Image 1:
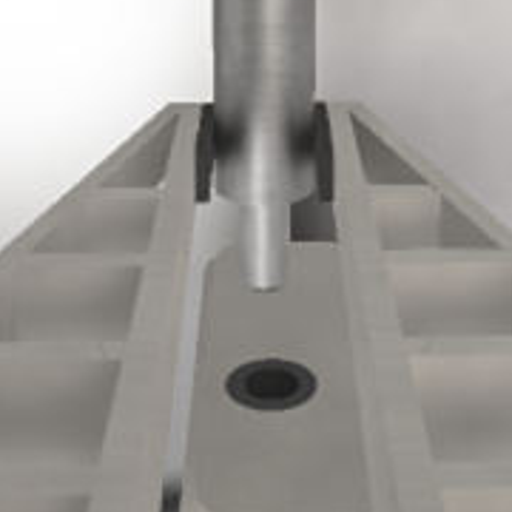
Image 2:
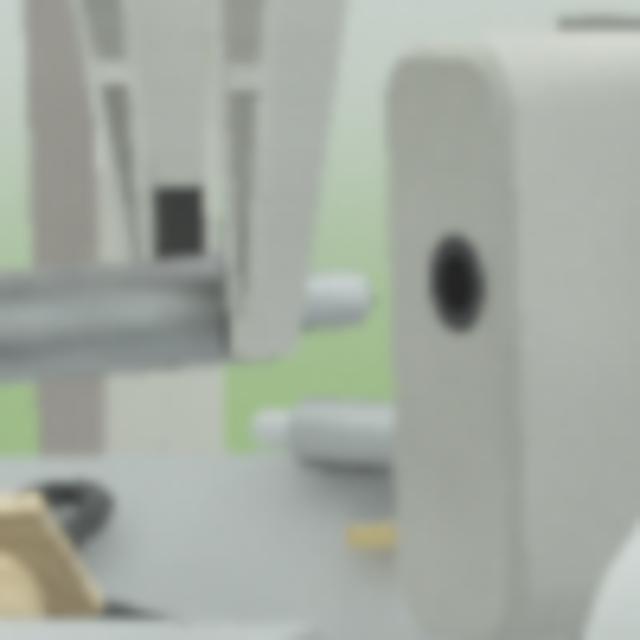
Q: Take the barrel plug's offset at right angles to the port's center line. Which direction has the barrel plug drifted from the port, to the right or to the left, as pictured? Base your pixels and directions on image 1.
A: It has drifted to the left.
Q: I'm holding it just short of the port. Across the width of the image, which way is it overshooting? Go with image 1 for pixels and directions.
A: To the left.
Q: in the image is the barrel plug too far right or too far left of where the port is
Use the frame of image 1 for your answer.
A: too far left
